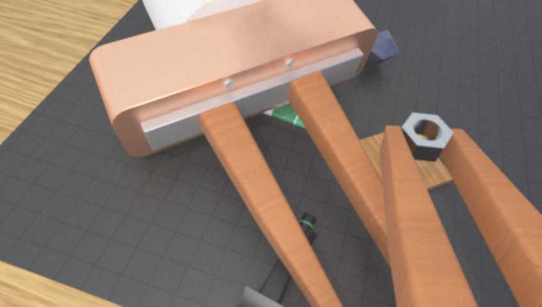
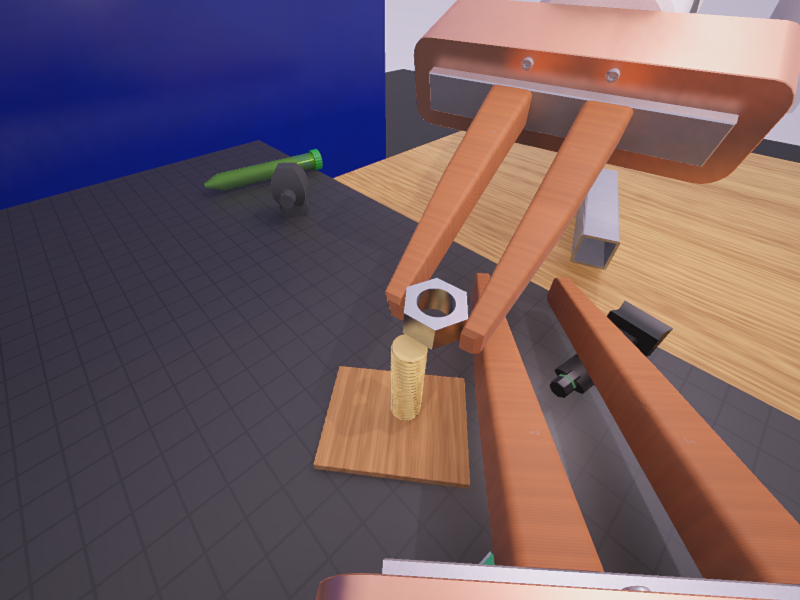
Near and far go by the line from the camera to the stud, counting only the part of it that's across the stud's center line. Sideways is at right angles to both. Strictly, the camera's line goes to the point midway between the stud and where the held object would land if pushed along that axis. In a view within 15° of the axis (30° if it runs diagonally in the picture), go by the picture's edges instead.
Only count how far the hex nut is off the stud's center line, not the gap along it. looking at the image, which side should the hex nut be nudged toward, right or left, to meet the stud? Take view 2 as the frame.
left
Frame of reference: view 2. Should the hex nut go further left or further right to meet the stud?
left
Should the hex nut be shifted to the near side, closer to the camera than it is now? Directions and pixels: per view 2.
Yes
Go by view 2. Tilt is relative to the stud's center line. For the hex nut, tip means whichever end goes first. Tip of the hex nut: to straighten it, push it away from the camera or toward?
Toward
